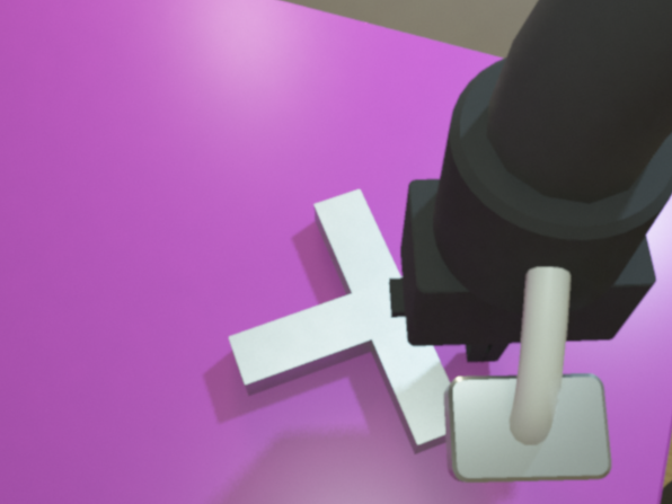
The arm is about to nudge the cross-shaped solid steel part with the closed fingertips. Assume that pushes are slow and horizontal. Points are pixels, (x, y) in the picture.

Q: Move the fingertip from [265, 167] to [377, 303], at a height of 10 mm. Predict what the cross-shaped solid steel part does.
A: It slides, and turns clockwise by about 15° (seen from above).
